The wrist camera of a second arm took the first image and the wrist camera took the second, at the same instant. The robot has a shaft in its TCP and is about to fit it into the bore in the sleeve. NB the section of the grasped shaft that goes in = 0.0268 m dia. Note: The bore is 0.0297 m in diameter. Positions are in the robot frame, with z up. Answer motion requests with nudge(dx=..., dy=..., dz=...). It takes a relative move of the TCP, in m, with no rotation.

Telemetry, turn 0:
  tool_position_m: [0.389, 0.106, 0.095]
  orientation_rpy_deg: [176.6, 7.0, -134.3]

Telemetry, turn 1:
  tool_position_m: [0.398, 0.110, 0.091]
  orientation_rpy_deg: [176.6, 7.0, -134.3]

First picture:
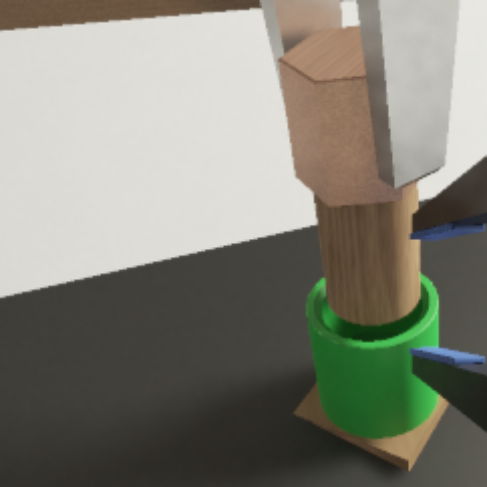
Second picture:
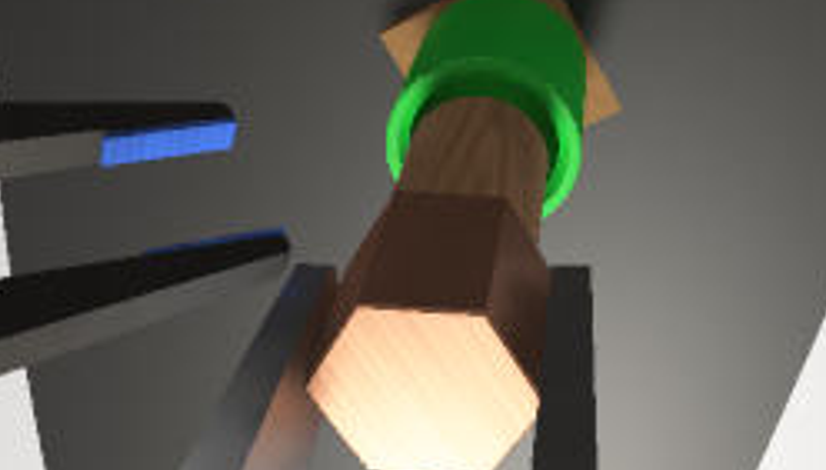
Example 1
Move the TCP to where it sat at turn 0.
nudge(dx=-0.009, dy=-0.004, dz=0.004)

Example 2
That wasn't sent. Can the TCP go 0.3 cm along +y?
nudge(dx=0.000, dy=0.003, dz=0.000)
